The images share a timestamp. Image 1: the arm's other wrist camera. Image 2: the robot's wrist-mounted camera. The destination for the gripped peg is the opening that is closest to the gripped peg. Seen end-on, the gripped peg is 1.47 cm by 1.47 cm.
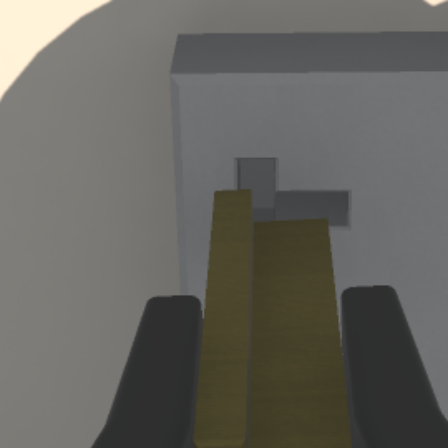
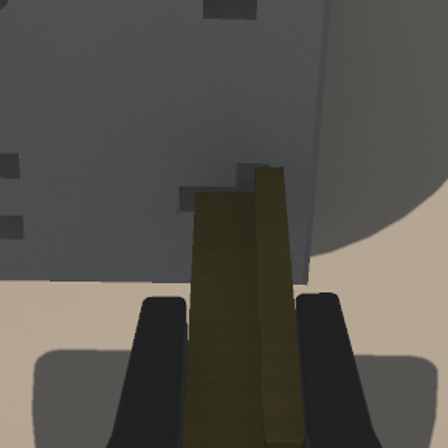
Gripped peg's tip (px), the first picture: (273, 236)
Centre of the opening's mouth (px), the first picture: (293, 210)
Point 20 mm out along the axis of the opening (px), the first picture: (296, 282)
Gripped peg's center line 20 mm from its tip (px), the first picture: (274, 312)
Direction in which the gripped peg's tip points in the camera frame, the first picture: [0.00, -0.49, 0.87]
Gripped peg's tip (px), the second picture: (239, 202)
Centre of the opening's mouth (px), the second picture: (223, 201)
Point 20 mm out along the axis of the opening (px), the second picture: (222, 280)
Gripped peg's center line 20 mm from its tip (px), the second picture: (240, 283)
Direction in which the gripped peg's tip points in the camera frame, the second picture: [-0.03, -0.43, 0.90]
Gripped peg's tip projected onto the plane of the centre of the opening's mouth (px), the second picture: (239, 190)
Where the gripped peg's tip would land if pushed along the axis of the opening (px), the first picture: (273, 225)
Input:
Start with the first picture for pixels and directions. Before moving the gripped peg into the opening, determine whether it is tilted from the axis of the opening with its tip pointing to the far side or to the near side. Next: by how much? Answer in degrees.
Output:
0.0°
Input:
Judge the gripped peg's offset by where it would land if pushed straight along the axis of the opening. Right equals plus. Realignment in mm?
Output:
2.7 mm
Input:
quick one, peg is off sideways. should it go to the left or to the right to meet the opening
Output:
to the right
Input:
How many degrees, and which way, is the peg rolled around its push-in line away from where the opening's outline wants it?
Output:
2.8° counterclockwise.
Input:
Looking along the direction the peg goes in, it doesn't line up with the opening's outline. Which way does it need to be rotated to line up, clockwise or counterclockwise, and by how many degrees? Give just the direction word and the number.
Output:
clockwise 2.8
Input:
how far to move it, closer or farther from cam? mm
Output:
closer, 2.1 mm
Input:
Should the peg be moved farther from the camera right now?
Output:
No
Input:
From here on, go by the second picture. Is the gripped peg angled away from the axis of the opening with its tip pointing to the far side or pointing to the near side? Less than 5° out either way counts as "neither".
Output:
neither
